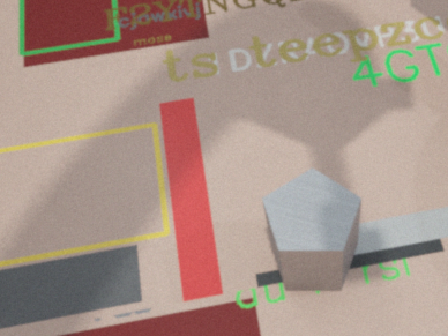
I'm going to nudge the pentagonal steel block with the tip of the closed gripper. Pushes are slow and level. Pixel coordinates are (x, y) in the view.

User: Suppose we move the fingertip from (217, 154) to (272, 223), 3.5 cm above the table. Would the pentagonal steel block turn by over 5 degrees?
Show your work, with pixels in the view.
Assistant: In the view, it goes mostly down.
The center of mass is at (312, 235). Projected to the push's height, it's at (312, 223).
The push's line passes left of the center of mass.
Pushing down, left of the center of mass, turns it counterclockwise.
Answer: Yes
